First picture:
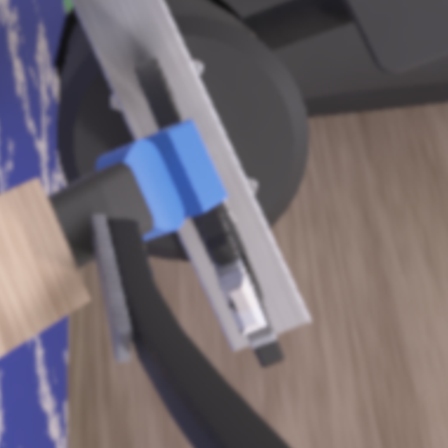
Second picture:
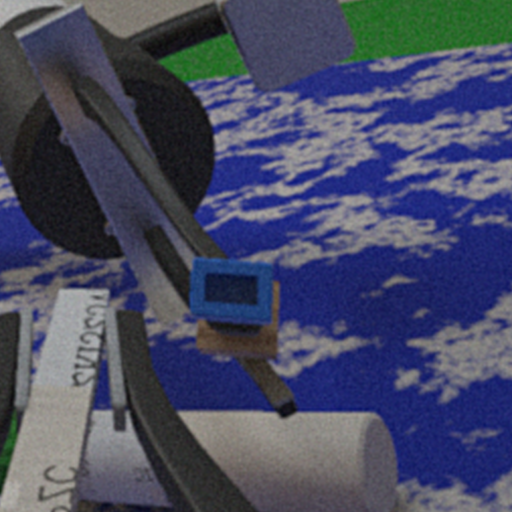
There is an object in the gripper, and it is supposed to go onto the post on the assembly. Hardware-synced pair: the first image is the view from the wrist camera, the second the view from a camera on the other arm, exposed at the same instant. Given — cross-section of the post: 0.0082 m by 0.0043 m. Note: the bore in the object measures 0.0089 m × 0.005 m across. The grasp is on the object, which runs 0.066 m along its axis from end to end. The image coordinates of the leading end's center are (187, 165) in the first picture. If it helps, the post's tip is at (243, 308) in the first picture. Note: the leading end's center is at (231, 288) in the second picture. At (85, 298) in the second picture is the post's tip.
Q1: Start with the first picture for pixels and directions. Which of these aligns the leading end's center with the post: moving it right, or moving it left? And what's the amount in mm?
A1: 8.7 mm right
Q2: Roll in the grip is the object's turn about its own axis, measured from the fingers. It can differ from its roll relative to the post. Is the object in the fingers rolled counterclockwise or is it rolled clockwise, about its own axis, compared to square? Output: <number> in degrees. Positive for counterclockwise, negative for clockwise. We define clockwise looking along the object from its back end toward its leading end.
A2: 28
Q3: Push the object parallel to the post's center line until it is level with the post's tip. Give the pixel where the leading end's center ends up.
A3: (186, 163)
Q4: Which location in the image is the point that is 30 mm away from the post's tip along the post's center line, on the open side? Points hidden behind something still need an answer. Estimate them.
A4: (263, 364)
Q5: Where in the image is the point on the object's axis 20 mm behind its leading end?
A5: (121, 201)
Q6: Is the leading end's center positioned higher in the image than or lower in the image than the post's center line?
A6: Higher
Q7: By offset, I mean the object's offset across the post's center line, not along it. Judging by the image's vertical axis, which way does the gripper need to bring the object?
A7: Down
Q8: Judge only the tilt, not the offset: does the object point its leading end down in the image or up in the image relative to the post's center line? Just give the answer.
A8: Up
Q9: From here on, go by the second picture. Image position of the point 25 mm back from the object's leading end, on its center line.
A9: (235, 304)
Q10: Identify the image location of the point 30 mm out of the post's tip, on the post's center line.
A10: (100, 229)
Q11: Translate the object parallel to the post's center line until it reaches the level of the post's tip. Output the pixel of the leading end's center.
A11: (231, 296)
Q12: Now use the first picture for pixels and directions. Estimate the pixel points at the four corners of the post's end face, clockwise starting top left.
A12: (229, 292), (241, 287), (258, 323), (245, 328)
